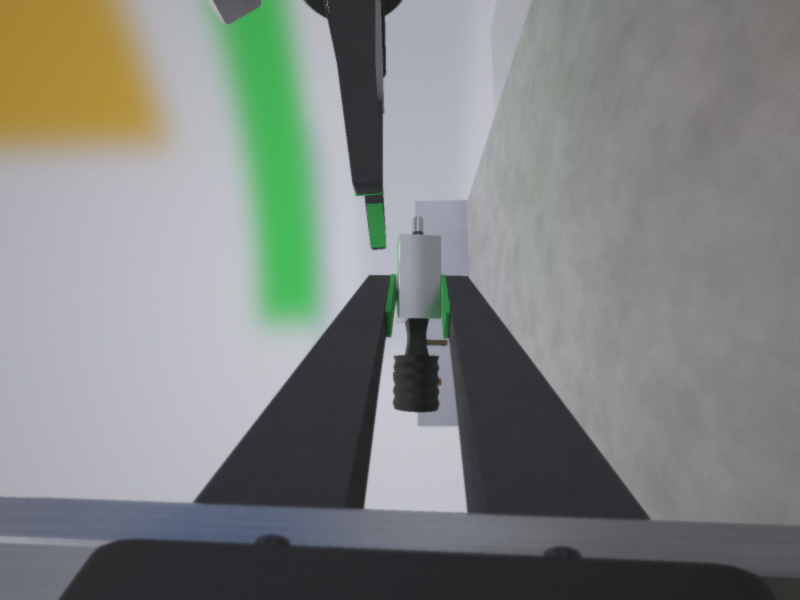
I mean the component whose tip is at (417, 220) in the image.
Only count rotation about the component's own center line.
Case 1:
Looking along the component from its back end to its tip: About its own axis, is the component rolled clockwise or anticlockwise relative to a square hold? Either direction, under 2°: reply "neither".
Clockwise
